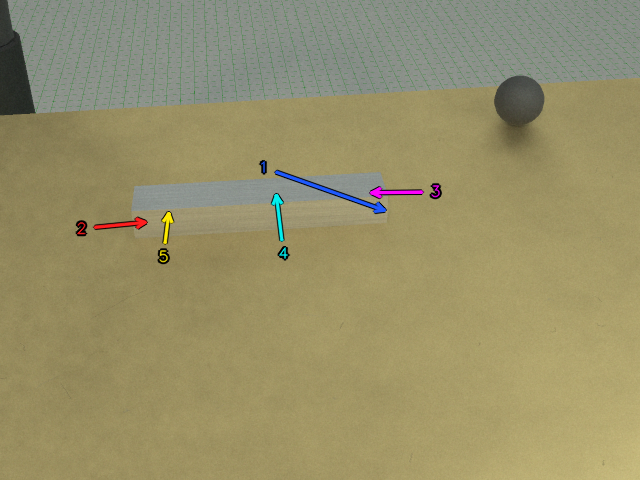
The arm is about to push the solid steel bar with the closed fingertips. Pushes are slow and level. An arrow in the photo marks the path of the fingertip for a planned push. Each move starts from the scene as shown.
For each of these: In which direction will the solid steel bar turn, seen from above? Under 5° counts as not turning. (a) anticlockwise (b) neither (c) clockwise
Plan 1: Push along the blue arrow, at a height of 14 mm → c
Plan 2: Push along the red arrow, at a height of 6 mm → b
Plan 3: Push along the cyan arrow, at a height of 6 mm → a
